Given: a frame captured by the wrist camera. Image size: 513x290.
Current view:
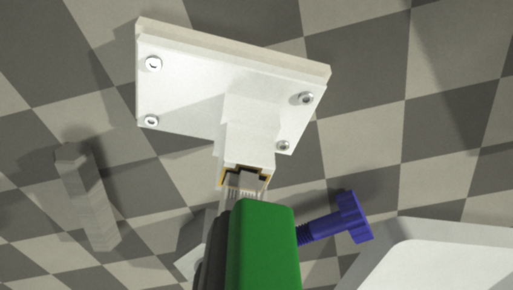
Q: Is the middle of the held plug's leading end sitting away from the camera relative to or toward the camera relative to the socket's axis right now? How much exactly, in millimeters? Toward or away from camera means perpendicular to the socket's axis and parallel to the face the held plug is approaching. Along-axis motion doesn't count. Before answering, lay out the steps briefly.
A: Leading end at [244, 183], socket at [244, 180]
Gap along the axis ≈ 2.3 mm
Pushed straight in, it lands at [244, 177]
Its miss has a component of 3.2 px toward the camera
Scale that way ≈ 2.13 px/mm
Offset = 3.2 / 2.13 = 1.5 mm
Final answer: toward, 1.5 mm
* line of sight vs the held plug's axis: 52 degrees
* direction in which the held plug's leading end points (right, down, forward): [0.05, -0.69, 0.72]
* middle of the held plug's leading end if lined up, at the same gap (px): [243, 186]
